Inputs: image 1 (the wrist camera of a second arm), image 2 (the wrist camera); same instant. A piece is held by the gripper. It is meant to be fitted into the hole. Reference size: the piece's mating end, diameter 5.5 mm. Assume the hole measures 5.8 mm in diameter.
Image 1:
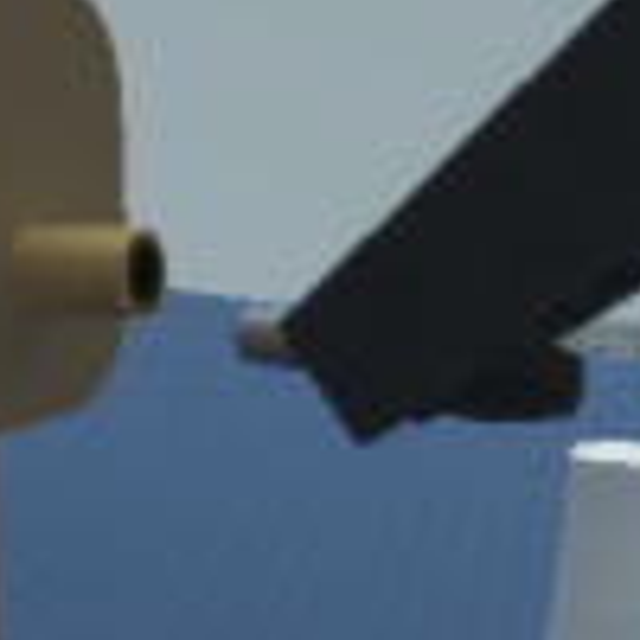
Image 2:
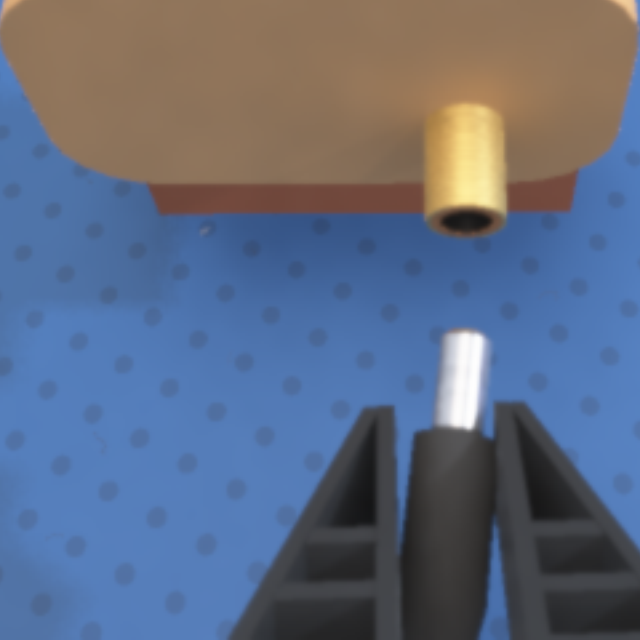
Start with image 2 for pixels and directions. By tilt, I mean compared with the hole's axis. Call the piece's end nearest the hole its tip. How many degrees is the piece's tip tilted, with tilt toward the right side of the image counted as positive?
6.9°
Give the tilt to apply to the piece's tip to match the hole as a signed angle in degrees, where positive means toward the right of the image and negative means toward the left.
-6.9°
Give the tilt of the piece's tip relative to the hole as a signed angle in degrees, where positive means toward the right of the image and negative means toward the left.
+6.9°
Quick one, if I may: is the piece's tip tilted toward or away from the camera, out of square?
Toward
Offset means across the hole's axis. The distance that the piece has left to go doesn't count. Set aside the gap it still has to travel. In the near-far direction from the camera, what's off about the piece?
It's too far from the camera.
